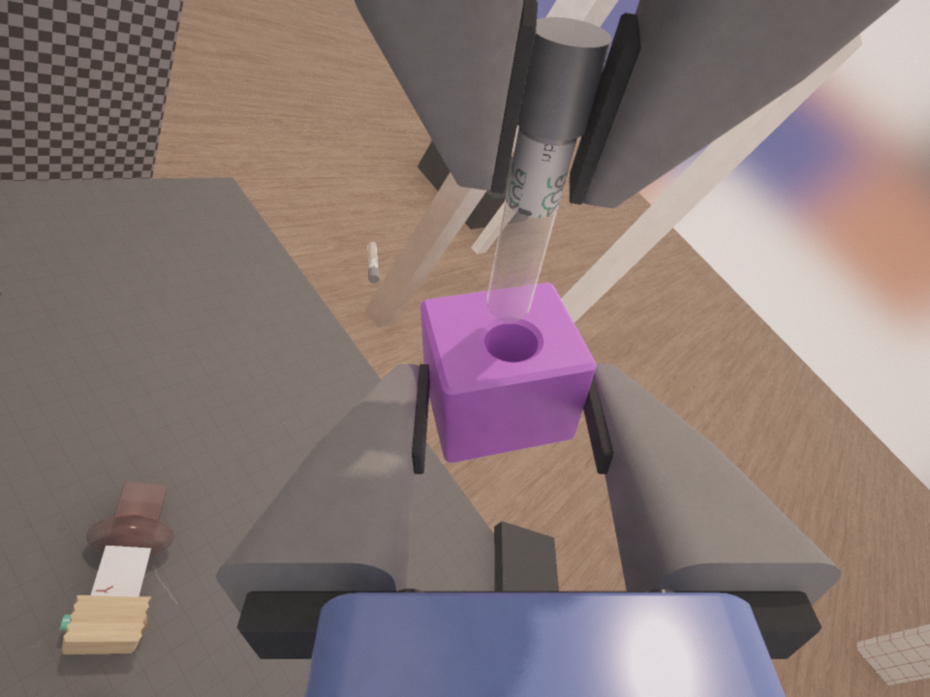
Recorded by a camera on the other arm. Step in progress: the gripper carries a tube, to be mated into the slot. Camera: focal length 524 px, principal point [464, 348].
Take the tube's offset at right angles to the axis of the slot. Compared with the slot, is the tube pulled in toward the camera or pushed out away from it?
Pushed out
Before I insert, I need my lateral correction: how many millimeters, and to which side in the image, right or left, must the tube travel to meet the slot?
1.7 mm, right
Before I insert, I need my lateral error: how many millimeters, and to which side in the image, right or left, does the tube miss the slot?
1.7 mm, left
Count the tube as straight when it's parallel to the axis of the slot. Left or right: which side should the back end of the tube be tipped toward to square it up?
Left
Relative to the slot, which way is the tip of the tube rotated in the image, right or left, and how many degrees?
Left, 5.1 degrees
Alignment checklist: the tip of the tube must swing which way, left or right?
right
